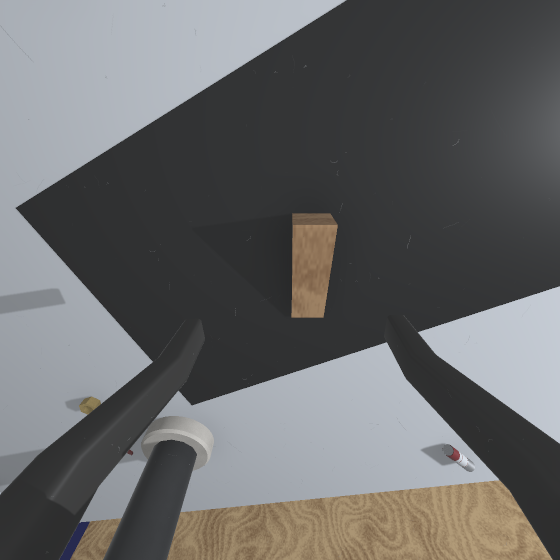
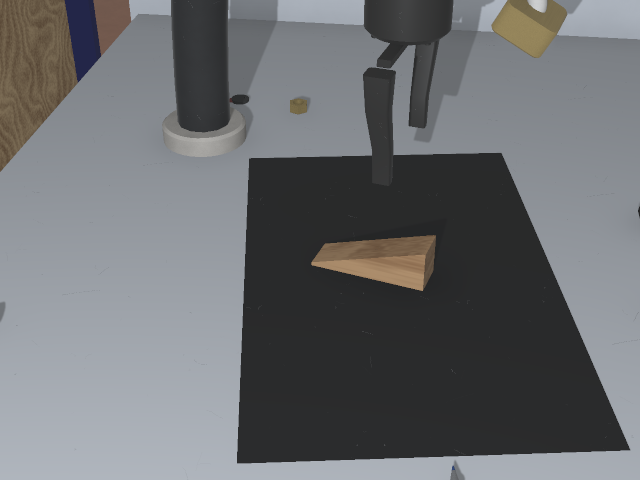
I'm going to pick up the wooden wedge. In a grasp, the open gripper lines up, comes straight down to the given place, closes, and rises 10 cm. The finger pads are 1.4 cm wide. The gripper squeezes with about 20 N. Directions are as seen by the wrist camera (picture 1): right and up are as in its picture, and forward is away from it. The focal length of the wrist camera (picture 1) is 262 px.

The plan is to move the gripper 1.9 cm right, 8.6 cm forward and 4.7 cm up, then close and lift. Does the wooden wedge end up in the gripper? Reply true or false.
true

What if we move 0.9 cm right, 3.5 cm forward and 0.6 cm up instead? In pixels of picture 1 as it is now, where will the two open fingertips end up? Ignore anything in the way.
(233, 310) and (378, 307)

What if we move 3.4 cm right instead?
(268, 330) and (452, 327)

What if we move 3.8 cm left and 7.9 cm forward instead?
(184, 311) and (298, 309)

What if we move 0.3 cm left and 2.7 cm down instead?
(198, 382) and (380, 381)

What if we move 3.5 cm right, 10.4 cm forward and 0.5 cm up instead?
(273, 303) and (377, 301)

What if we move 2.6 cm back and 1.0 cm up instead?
(185, 317) and (411, 312)

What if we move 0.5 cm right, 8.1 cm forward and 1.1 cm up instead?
(237, 298) and (351, 295)

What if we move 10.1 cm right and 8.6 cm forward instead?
(350, 310) and (464, 308)
